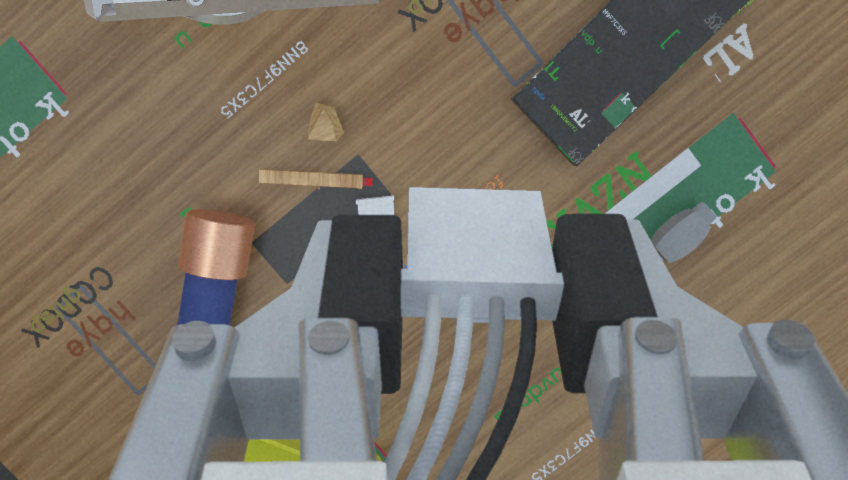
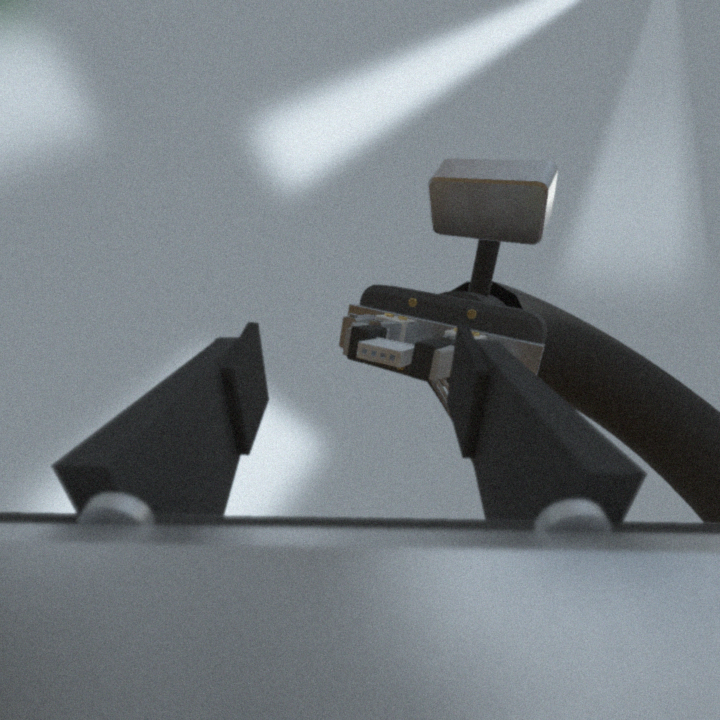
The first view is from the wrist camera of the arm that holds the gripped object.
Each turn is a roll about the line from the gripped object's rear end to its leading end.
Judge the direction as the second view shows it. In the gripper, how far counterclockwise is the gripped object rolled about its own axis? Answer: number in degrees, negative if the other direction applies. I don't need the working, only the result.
2
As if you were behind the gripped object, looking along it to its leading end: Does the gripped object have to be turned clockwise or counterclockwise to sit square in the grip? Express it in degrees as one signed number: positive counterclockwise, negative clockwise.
2
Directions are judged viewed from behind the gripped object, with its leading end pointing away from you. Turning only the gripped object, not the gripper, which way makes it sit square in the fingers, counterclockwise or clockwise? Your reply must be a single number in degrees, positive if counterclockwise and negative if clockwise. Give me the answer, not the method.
2
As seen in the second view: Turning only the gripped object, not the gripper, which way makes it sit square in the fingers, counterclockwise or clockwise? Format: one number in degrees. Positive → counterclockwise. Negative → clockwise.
-2
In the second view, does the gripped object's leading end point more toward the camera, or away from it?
toward
